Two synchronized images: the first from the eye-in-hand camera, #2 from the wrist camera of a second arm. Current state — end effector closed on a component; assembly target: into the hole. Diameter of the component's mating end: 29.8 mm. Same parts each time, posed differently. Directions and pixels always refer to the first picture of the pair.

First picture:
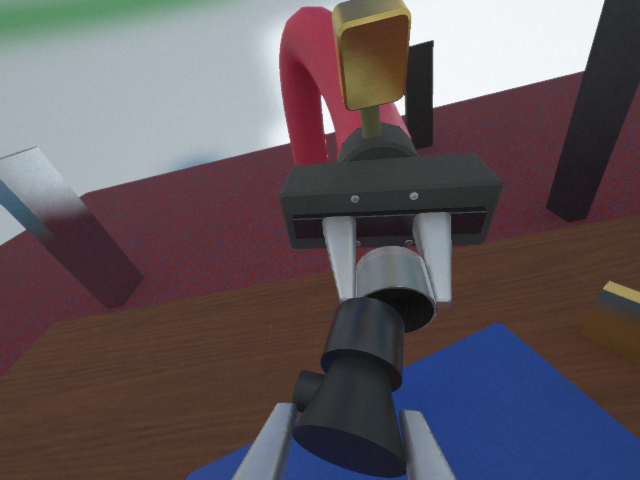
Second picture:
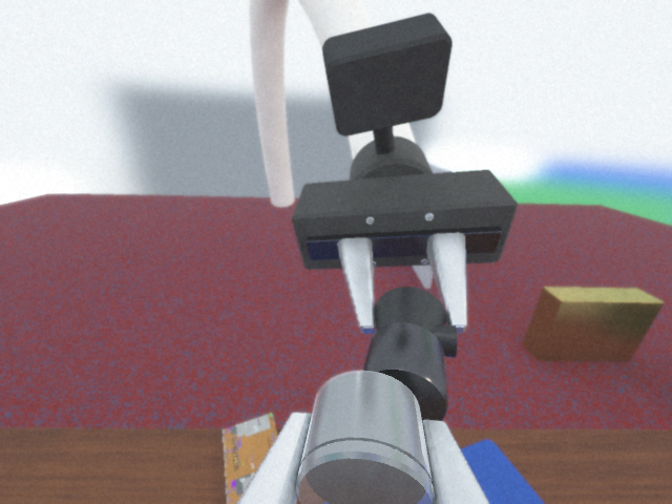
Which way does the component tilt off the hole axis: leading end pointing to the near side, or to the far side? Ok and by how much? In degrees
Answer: far side, 2°

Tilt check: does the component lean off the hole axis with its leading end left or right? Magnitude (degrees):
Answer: right, 9°

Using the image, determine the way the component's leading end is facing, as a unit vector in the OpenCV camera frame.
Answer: [0.27, -0.59, 0.76]

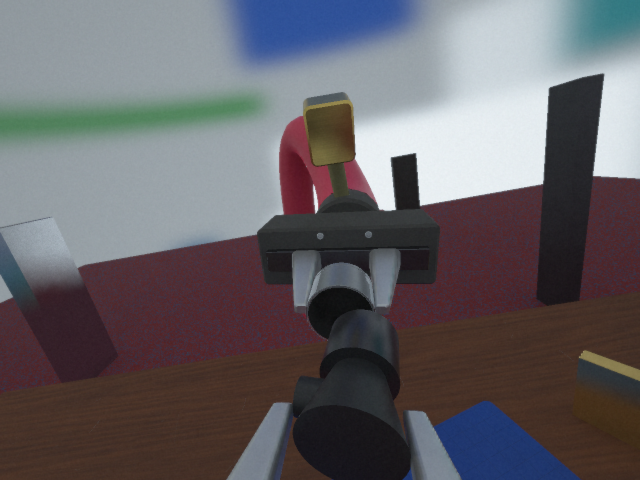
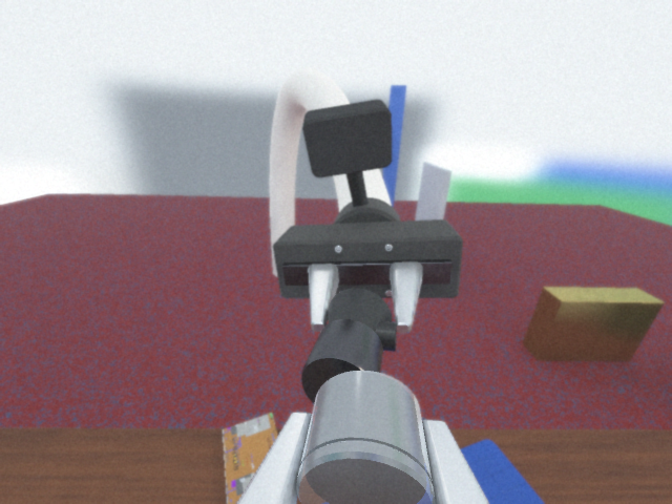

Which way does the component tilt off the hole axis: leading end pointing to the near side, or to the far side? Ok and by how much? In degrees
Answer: near side, 1°

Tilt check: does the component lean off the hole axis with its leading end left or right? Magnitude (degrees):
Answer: right, 7°

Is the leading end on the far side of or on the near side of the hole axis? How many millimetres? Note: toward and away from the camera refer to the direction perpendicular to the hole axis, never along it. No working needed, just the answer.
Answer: far side, 2 mm

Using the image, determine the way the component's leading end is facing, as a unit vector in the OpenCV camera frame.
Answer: [0.24, -0.36, 0.90]

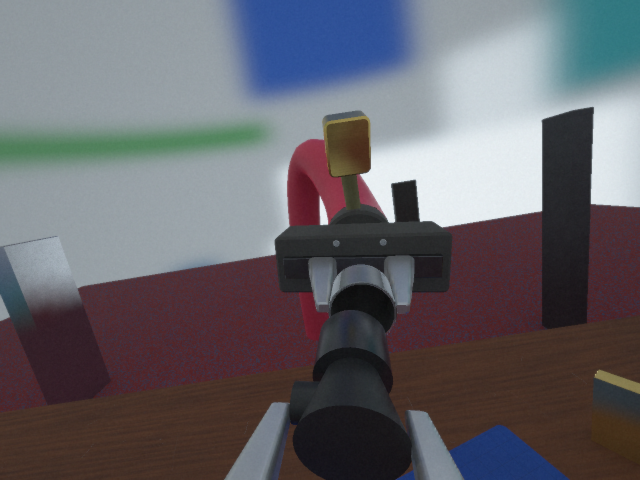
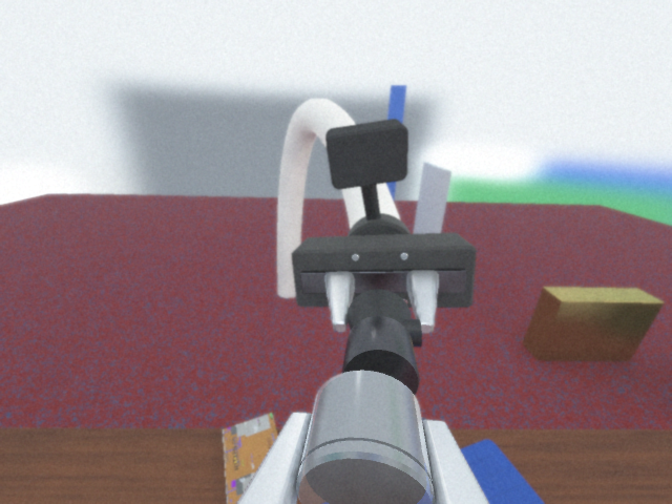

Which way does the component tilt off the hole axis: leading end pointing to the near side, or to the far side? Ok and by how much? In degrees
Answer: near side, 5°

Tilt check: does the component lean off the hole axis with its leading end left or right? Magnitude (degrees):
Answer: 0°

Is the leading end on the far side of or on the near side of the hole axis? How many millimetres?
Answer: far side, 3 mm

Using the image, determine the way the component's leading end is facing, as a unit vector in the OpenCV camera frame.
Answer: [0.12, -0.34, 0.93]

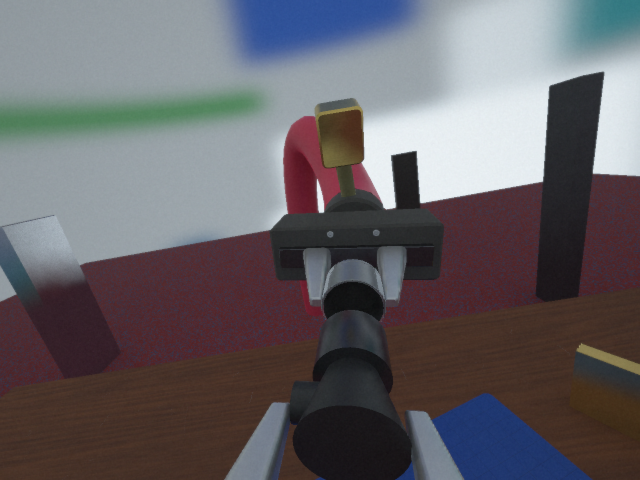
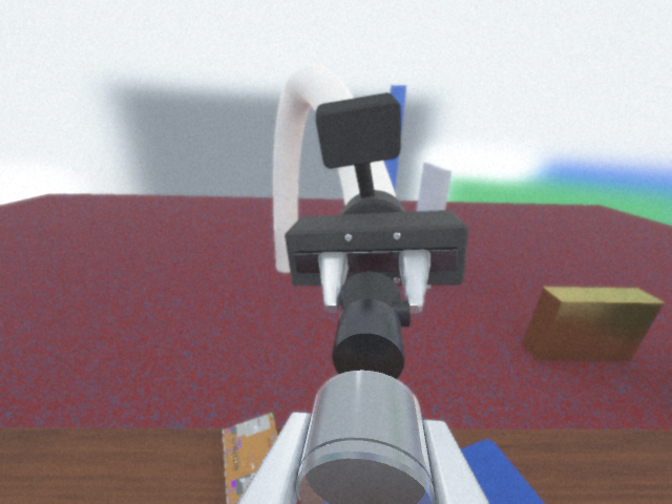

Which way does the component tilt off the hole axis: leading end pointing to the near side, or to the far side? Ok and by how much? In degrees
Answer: 0°

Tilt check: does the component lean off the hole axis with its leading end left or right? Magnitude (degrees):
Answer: 0°

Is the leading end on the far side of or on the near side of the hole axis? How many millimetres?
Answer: 0 mm

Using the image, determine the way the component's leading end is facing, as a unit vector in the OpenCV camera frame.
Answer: [0.12, -0.34, 0.93]
